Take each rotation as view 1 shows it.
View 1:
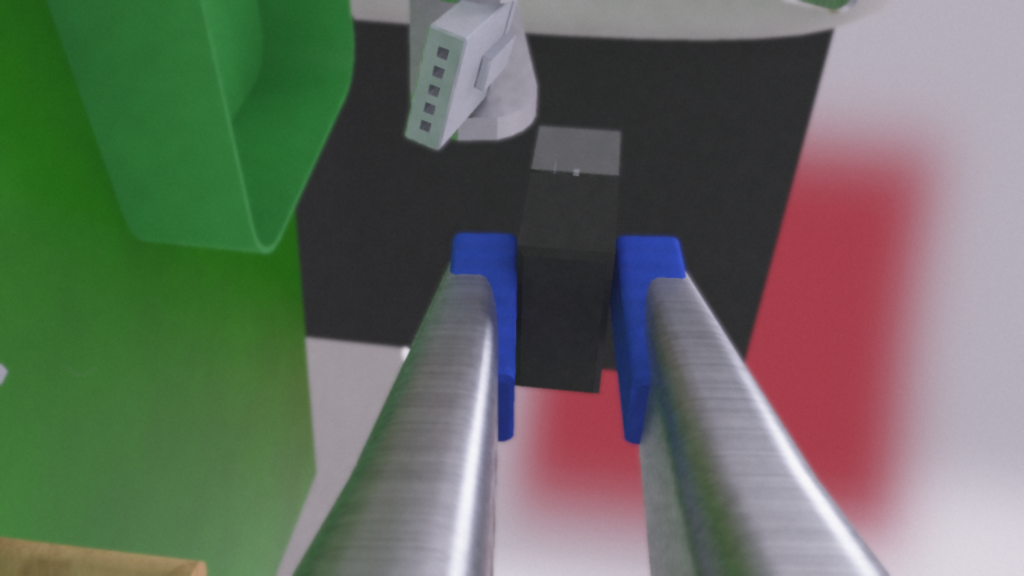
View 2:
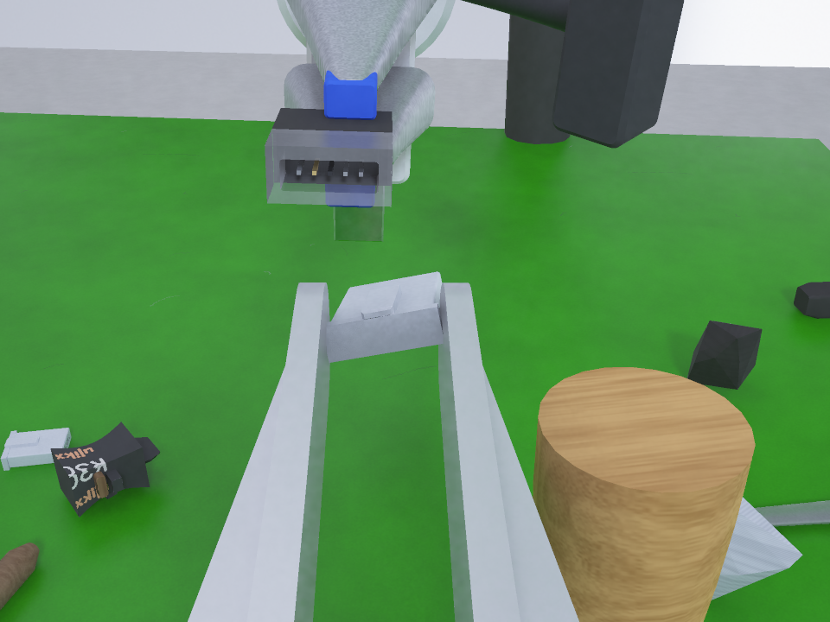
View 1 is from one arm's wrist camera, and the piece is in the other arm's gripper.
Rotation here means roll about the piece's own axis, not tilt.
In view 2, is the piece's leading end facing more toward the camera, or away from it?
Away
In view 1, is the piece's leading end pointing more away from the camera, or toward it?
Toward
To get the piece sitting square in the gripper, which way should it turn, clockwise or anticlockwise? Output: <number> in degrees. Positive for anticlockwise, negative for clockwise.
+12
